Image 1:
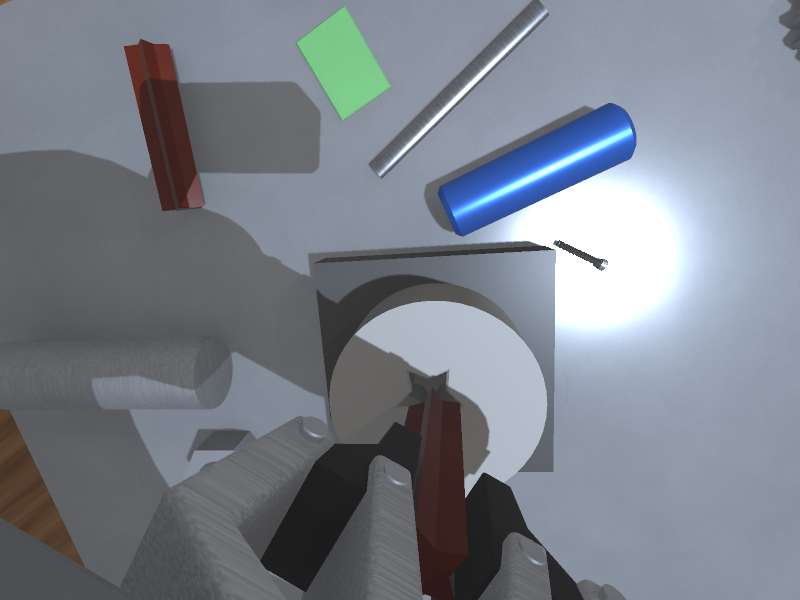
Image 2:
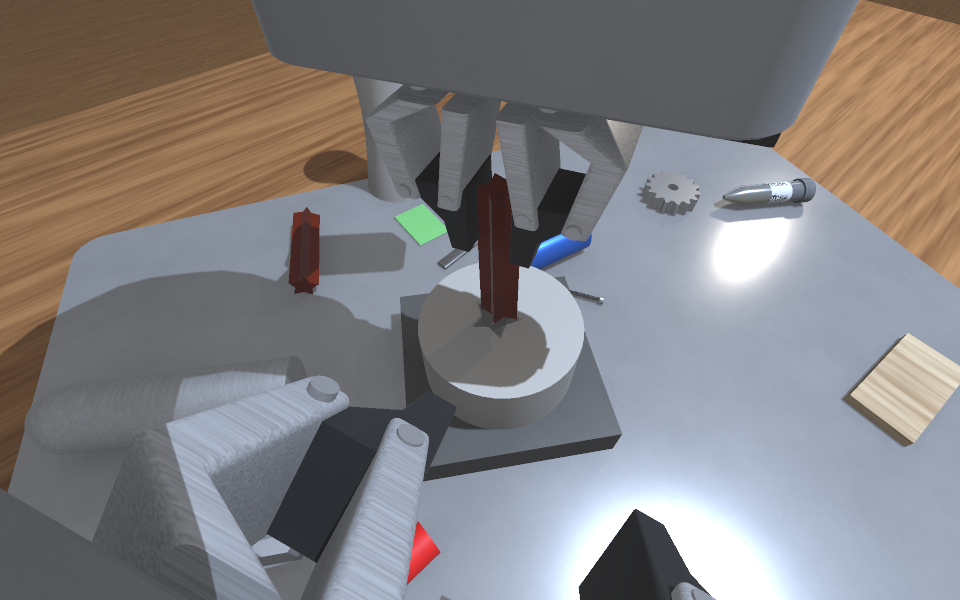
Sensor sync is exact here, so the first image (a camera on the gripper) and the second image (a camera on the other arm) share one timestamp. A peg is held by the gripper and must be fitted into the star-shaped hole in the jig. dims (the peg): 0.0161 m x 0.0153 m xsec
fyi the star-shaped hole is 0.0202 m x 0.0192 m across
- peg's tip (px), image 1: (435, 412)
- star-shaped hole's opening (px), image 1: (429, 397)
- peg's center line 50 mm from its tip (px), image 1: (425, 523)
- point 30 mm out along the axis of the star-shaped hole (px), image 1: (425, 448)
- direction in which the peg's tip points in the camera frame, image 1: [0.12, -0.17, 0.98]
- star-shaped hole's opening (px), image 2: (495, 316)
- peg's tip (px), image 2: (501, 309)
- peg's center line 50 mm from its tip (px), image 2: (501, 215)
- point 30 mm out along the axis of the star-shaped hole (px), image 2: (496, 270)
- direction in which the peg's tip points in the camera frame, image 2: [0.02, 0.66, 0.75]
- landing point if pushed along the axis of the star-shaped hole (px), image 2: (500, 318)
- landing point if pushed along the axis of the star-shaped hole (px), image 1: (435, 402)

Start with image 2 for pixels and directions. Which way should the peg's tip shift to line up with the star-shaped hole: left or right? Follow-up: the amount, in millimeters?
left, 2.4 mm

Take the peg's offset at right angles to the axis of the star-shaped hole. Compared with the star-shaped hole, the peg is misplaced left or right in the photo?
Right

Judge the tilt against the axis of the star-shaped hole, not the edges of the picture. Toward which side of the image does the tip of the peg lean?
Right

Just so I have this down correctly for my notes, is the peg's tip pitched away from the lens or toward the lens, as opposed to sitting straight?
Toward

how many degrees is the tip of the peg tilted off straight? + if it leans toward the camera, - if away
+3°

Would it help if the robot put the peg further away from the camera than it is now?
Yes

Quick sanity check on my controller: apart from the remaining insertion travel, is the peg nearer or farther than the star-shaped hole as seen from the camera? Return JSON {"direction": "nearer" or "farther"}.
{"direction": "nearer"}

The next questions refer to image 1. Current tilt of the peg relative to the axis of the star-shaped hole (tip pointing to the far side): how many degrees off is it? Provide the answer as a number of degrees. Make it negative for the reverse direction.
+3

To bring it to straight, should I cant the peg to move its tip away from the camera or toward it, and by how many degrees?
Tip toward the camera, 3°

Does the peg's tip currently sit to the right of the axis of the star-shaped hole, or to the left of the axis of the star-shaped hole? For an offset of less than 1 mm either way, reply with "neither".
right

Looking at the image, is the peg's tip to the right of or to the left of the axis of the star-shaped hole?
right
